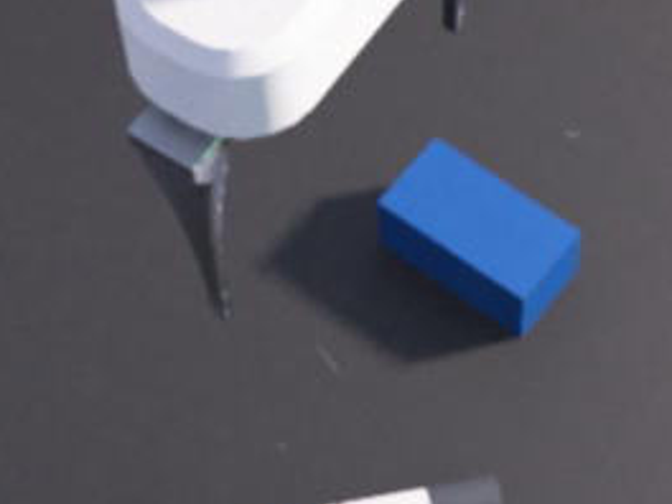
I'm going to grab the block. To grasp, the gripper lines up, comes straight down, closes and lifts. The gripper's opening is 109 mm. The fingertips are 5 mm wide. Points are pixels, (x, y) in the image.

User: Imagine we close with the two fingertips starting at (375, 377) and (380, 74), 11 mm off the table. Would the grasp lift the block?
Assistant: No.
